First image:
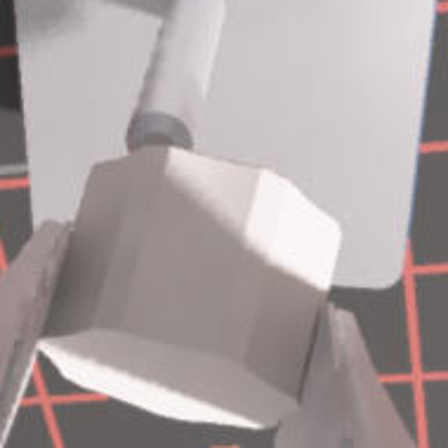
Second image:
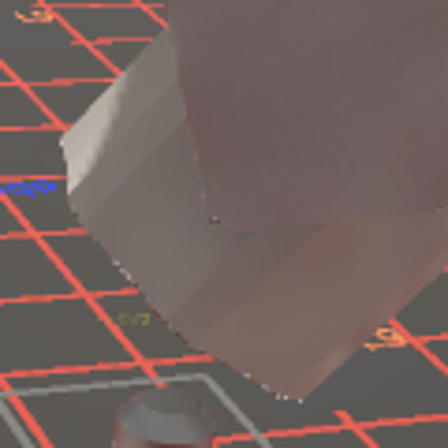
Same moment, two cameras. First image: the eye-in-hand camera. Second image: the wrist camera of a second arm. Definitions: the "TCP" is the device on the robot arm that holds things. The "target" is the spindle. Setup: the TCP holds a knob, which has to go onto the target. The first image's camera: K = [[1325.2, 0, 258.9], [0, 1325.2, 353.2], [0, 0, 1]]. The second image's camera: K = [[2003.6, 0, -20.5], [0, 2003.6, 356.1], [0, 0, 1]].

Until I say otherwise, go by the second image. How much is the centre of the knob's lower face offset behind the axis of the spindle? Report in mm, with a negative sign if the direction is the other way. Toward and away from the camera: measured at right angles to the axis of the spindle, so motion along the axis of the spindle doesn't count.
+8
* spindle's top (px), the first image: (156, 149)
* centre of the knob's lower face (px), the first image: (214, 209)
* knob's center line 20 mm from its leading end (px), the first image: (169, 379)
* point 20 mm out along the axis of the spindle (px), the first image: (129, 246)
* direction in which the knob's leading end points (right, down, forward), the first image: [0.23, -0.92, 0.31]
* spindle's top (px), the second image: (169, 400)
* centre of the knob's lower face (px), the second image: (189, 265)
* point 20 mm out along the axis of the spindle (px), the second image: (206, 158)
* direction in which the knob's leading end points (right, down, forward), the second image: [-0.64, 0.65, 0.41]
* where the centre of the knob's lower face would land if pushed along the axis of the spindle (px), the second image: (175, 355)
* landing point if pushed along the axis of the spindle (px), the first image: (222, 172)

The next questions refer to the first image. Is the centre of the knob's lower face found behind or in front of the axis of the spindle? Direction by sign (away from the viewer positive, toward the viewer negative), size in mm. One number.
+1

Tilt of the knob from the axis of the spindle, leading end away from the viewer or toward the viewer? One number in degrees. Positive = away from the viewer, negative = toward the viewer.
-34
